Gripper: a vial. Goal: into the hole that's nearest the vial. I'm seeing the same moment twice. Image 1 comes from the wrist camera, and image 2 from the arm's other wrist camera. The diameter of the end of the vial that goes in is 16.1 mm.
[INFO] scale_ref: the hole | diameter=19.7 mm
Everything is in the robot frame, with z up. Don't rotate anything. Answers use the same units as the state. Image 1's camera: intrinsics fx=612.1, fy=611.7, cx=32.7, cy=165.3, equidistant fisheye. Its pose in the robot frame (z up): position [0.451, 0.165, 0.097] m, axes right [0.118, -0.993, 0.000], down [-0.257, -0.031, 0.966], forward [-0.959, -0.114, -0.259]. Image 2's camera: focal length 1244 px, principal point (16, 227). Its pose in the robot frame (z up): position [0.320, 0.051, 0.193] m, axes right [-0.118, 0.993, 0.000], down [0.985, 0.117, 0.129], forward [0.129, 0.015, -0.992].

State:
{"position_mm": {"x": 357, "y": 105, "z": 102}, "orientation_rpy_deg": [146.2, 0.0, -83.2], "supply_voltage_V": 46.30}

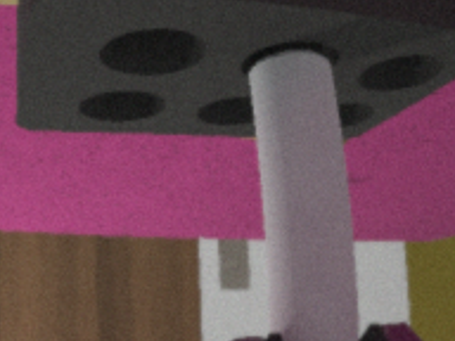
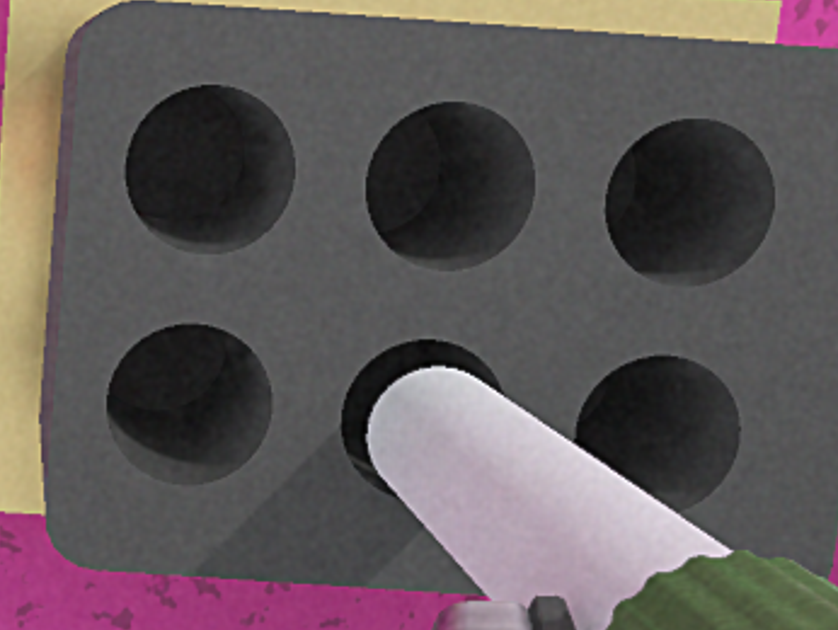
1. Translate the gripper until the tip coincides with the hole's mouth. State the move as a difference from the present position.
{"x": -1, "y": -1, "z": -1}
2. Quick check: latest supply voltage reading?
46.30 V
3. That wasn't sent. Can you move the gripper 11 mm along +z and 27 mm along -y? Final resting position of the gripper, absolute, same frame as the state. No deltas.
{"x": 357, "y": 78, "z": 113}
